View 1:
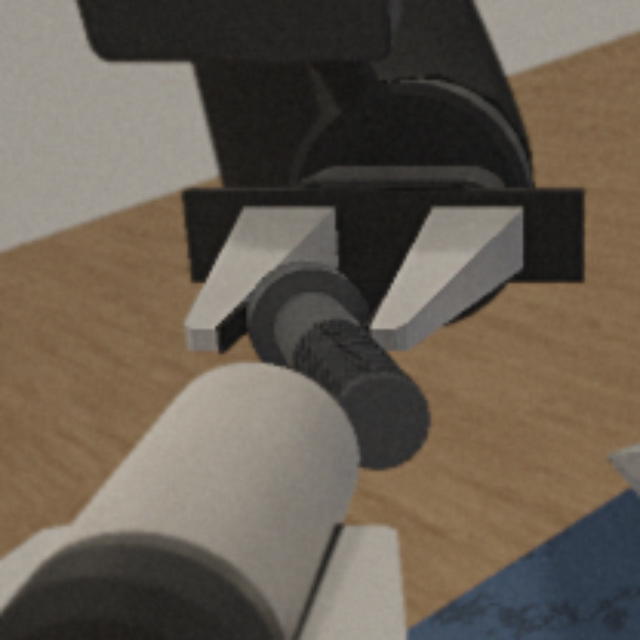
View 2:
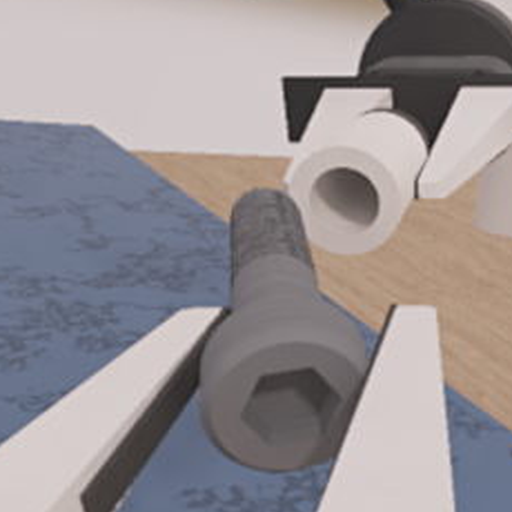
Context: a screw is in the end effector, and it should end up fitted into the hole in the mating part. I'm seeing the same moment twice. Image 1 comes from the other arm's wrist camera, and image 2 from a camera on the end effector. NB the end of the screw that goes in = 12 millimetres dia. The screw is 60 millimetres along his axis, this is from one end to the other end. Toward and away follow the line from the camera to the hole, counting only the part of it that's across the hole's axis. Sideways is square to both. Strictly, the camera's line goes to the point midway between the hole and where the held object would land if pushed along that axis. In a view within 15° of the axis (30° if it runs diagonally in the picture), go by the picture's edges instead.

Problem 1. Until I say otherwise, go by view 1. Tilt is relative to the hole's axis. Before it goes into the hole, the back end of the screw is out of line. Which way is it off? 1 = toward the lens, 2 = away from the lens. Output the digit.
2
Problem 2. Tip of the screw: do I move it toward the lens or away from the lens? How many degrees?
Away from the lens, 13°
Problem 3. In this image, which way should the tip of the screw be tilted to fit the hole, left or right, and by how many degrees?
Left, 16 degrees
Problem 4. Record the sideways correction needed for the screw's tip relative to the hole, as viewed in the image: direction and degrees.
Left, 16°
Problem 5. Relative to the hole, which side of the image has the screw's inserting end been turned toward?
Right
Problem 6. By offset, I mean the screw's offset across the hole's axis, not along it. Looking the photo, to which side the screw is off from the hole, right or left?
Right
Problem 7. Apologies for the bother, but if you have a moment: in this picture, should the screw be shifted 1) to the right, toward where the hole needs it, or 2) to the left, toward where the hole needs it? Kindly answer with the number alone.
2
